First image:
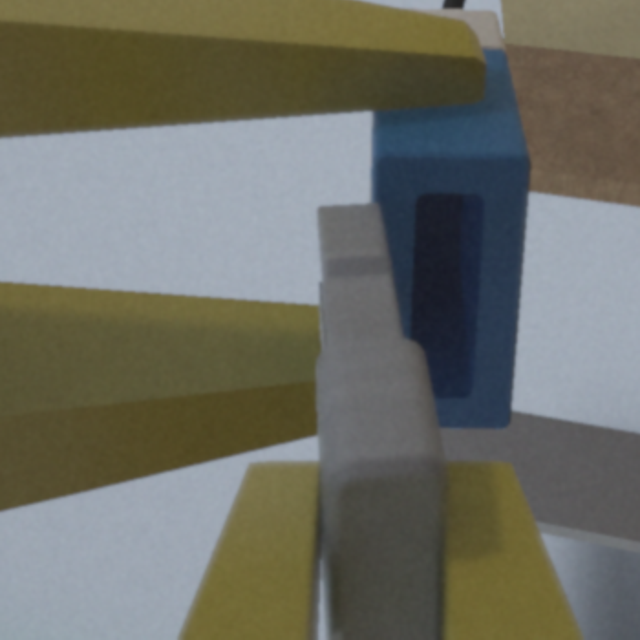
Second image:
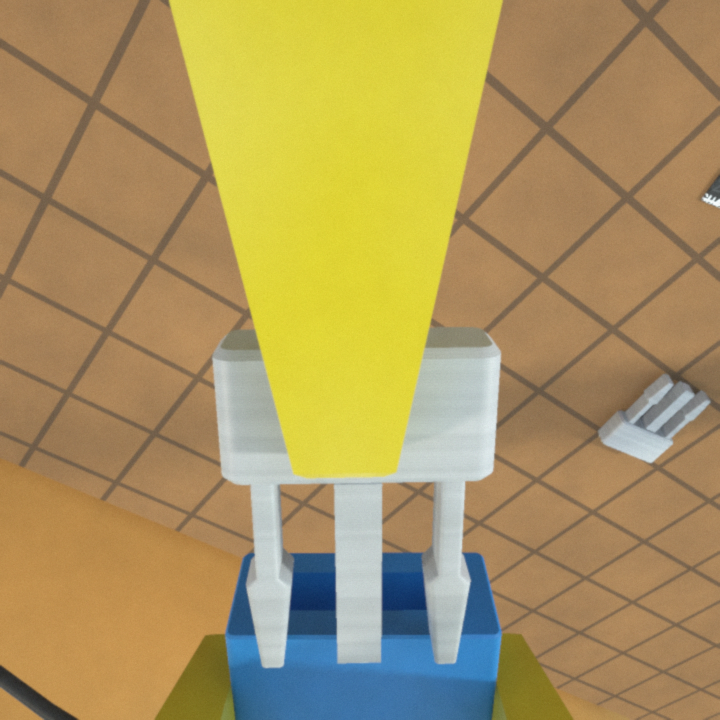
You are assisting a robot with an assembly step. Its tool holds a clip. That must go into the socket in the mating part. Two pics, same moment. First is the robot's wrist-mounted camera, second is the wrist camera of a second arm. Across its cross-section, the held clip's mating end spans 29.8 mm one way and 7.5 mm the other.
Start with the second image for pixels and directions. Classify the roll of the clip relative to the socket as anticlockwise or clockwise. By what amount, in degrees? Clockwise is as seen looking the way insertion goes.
anticlockwise, 1°
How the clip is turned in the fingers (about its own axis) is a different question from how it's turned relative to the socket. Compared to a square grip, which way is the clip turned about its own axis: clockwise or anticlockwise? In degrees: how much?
0°
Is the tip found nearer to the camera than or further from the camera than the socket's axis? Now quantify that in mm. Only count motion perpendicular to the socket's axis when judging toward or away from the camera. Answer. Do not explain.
nearer, 12 mm
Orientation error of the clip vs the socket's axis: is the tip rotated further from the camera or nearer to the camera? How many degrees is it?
nearer, 6°
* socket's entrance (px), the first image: (445, 299)
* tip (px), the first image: (349, 297)
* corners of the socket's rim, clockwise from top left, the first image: (415, 192), (485, 193), (472, 398), (407, 397)
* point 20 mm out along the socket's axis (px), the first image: (454, 412)
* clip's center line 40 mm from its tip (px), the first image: (382, 561)
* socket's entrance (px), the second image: (363, 590)
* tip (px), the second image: (358, 645)
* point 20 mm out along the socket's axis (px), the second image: (362, 485)
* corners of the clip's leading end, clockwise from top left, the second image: (267, 629), (448, 625), (456, 663), (261, 667)
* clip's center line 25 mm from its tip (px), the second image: (357, 490)
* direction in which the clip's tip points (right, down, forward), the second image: [0.00, 0.95, 0.32]
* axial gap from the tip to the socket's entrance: 1 mm
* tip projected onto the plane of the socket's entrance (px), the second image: (358, 650)
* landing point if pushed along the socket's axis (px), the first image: (349, 293)
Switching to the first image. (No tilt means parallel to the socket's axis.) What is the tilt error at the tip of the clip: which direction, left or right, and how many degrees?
Left, 5°
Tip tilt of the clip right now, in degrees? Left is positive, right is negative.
+5°
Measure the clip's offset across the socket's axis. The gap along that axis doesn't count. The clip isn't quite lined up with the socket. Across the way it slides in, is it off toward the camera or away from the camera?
toward
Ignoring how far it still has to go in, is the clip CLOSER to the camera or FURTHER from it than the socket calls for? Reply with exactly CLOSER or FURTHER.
CLOSER
